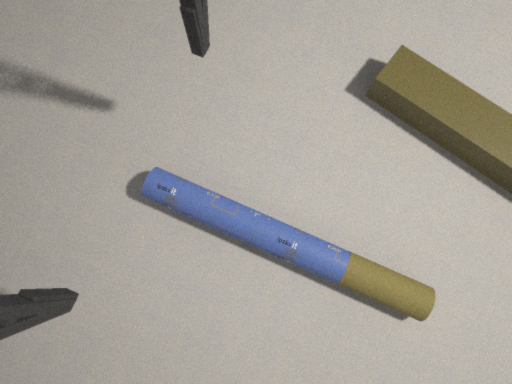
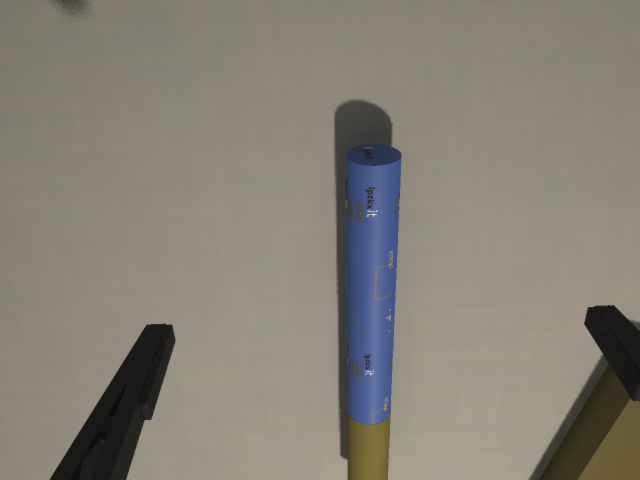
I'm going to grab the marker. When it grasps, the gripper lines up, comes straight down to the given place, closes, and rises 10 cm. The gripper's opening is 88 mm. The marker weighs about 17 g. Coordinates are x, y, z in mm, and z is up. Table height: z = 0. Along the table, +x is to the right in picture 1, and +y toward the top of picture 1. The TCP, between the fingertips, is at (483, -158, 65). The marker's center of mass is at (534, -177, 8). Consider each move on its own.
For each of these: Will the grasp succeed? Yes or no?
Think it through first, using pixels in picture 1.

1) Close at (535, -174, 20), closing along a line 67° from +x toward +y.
Open fingertips: (247, 327) and (322, 144)
Their height above the table: 20 mm
Way in: clear.
Between the pads: nothing. They close 4 mm short of it.
Answer: No

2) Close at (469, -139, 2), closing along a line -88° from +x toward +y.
Open fingertips: (156, 88) and (151, 254)
Their height above the table: 2 mm
Way in: clear.
The fingers overlap it by 14 mm from their tips.
They only catch its edge, so the first finger pushes it aside.
Answer: No
